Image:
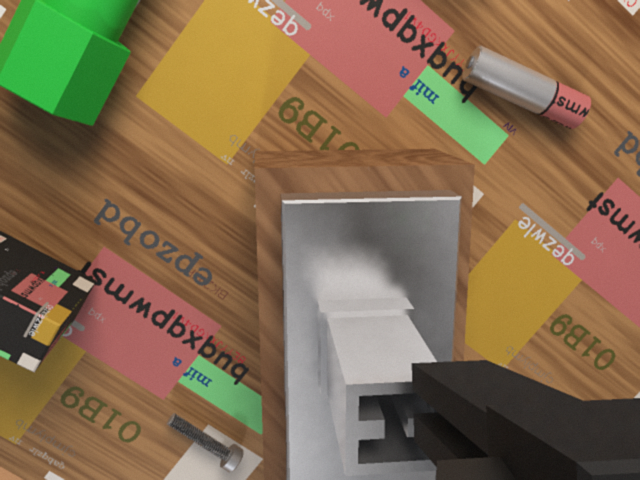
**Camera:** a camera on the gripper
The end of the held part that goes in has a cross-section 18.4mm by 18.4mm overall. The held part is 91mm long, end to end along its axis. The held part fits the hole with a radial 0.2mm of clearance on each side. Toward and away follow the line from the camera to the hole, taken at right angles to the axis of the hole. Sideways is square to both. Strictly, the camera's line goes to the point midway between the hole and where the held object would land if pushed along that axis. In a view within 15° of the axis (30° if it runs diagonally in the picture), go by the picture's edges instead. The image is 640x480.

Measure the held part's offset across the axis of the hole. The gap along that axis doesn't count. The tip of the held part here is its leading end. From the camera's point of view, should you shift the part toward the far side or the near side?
The far side
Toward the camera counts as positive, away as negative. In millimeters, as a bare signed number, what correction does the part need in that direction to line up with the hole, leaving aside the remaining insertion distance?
-2.5
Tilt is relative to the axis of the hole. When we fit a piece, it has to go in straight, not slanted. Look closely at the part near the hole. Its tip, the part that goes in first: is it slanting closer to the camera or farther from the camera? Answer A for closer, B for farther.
B
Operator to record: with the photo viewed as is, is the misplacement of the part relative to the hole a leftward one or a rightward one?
Rightward
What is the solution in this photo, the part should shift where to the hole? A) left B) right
A
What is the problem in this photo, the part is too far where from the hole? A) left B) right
B
